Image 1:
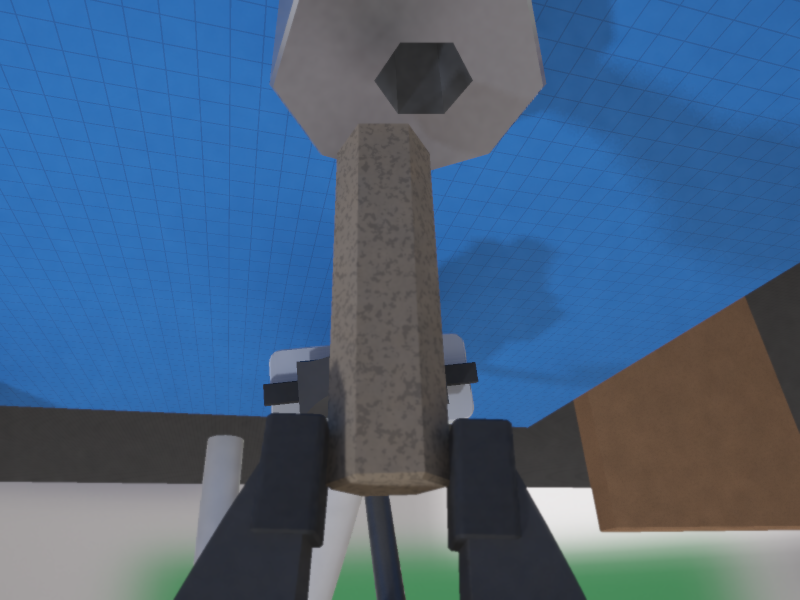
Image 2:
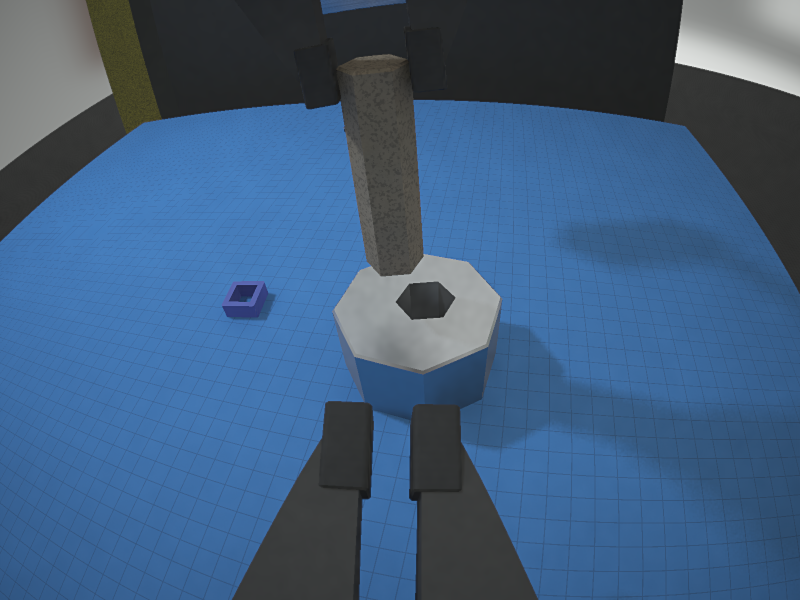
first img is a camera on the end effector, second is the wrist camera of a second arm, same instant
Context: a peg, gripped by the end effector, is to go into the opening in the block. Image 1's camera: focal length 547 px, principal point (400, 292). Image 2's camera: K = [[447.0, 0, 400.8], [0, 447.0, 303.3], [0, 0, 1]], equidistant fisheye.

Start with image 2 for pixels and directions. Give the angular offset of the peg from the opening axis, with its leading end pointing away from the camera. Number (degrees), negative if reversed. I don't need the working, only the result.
1
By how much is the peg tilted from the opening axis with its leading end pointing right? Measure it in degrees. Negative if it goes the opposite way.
1
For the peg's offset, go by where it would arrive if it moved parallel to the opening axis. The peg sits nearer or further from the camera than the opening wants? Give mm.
Nearer, 1 mm.
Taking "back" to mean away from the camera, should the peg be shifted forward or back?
back
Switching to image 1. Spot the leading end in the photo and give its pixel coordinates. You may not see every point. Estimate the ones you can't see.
(383, 150)
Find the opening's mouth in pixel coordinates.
(423, 80)
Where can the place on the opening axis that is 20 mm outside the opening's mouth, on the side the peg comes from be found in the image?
(428, 132)
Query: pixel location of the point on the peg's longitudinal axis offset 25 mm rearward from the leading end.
(384, 230)
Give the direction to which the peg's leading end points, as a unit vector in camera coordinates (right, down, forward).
[-0.03, -0.88, 0.47]
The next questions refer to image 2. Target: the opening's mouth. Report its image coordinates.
(425, 299)
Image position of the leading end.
(395, 260)
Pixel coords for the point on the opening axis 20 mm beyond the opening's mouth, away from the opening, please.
(423, 265)
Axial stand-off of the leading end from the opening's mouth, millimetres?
25 mm
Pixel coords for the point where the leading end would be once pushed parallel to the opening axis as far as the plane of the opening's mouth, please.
(399, 303)
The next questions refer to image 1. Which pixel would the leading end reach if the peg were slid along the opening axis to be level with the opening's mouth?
(381, 84)
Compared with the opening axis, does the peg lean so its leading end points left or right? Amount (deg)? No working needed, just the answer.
1° right
